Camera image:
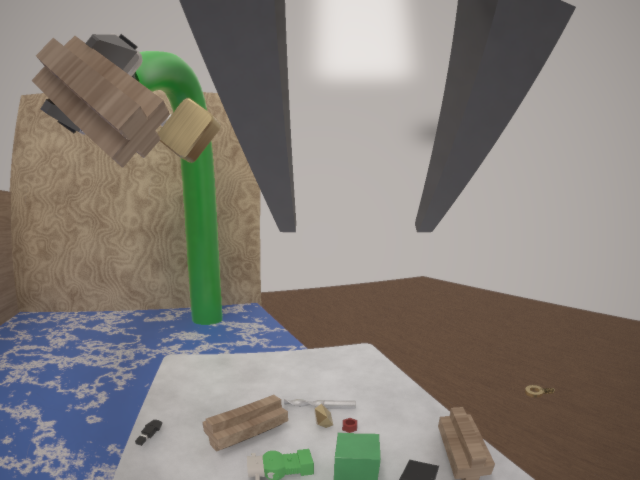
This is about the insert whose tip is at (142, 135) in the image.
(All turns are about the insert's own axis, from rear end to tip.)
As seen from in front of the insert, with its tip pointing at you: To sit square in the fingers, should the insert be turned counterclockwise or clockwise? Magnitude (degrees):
13° counterclockwise

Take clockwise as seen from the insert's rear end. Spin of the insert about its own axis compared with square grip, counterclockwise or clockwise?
counterclockwise
